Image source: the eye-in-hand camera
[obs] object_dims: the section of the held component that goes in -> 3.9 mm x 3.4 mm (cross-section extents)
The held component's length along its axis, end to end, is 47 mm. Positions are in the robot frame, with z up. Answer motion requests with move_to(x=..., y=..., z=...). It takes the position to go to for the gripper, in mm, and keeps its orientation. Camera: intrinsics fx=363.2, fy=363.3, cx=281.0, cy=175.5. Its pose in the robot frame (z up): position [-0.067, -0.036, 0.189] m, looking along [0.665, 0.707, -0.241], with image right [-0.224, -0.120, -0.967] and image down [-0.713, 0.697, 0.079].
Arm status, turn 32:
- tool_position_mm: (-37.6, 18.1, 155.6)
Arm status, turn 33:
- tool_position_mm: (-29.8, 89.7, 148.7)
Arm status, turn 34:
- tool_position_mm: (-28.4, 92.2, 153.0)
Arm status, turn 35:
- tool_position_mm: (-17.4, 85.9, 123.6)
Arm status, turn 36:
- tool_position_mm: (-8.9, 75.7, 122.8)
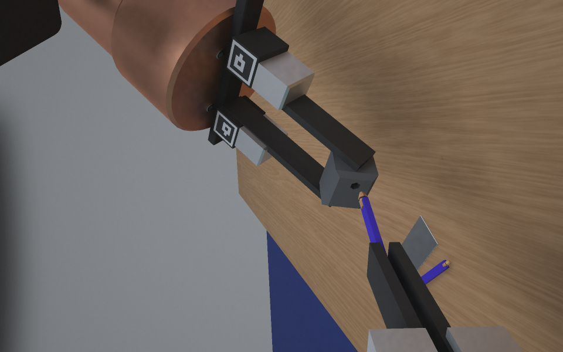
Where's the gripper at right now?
(-8.9, 75.7, 122.8)

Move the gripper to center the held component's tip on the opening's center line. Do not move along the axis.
move_to(x=-8.6, y=76.8, z=124.3)

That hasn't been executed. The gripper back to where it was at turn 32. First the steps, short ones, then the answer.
Now at (-8.9, 75.7, 122.8)
Move by (-28.7, -57.6, 32.8)
x: -8.9 - 28.7 = -37.6
y: 75.7 - 57.6 = 18.1
z: 122.8 + 32.8 = 155.6
So: move_to(x=-37.6, y=18.1, z=155.6)
